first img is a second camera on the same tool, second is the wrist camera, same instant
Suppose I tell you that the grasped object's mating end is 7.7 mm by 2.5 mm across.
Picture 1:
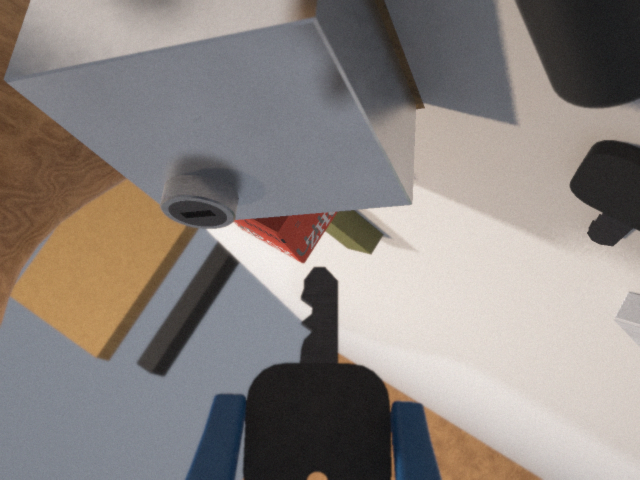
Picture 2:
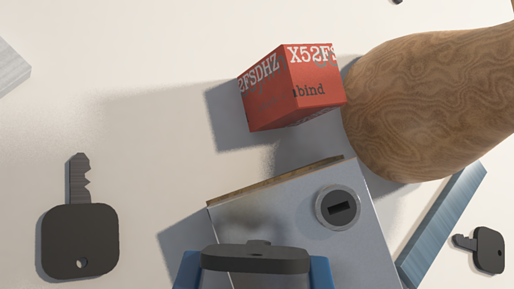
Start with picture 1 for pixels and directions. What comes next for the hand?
Swing the grasped object's rear end 5 degrees left, pivoting on its tip. Turn it 21 degrees counterclockwise, as seen from its rear end. Move the grasped object 27.9 mm left and 15.9 mm farther from the camera. Then guide it straight in.
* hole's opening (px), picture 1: [197, 214]
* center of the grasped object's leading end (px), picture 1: [319, 268]
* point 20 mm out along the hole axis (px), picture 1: [183, 295]
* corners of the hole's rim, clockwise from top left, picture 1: [179, 212], [210, 209], [216, 215], [186, 218]
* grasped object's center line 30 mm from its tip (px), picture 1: [317, 418]
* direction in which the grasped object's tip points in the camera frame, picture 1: [0.01, -0.93, 0.36]
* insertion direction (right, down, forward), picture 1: [0.09, -0.91, 0.39]
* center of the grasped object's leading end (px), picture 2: [259, 243]
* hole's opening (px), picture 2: [338, 207]
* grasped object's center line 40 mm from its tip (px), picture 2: [254, 261]
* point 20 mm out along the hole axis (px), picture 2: [352, 212]
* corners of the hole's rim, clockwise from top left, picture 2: [327, 207], [347, 200], [350, 208], [329, 215]
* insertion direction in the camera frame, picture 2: [-0.04, 0.07, 1.00]
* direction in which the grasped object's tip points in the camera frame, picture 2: [0.04, 0.11, 0.99]
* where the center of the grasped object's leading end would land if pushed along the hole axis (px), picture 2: [257, 237]
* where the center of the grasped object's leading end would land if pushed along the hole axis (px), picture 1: [325, 201]

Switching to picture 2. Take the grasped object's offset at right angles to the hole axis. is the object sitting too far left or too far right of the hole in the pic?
too far left
